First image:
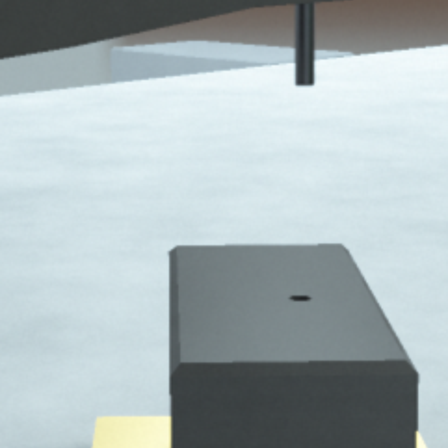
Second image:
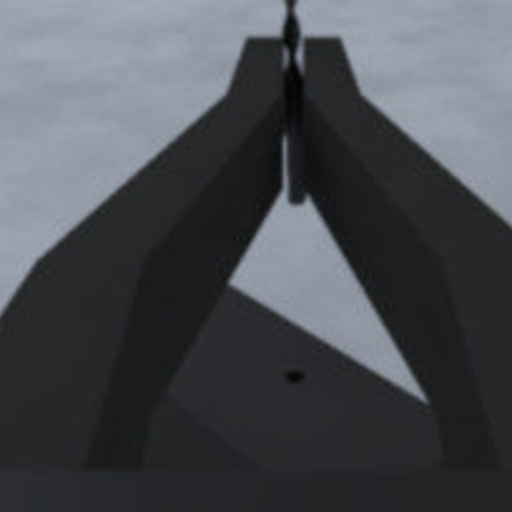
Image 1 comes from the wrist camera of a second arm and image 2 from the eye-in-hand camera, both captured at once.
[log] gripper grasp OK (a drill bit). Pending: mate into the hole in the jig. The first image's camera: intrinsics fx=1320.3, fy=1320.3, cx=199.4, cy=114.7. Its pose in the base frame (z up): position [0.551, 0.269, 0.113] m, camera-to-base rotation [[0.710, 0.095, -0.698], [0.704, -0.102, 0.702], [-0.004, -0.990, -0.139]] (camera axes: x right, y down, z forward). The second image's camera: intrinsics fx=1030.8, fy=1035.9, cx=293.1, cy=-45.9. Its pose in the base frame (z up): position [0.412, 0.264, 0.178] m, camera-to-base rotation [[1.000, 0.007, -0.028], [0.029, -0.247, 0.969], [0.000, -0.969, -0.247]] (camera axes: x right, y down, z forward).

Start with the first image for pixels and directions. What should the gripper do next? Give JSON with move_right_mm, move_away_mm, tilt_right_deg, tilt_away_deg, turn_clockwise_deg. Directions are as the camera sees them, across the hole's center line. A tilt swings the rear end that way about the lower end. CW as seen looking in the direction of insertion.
{"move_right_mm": -0.5, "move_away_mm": 0.1, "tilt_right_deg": 0, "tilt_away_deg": -3, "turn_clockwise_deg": 0}
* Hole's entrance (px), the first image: (300, 298)
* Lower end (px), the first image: (304, 86)
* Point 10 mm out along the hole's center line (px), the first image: (300, 241)
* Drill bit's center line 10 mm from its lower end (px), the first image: (304, 26)
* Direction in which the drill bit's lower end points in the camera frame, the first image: [0.01, 1.00, 0.09]
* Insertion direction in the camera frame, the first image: [0.00, 0.99, 0.14]
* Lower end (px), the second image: (297, 202)
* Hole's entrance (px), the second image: (294, 376)
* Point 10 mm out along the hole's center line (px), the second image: (294, 331)
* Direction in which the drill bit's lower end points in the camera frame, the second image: [0.03, 0.98, 0.22]
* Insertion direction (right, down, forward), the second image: [0.00, 0.97, 0.25]
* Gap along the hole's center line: 36.9 mm
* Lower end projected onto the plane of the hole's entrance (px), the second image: (296, 375)
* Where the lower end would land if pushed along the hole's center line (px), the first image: (303, 298)
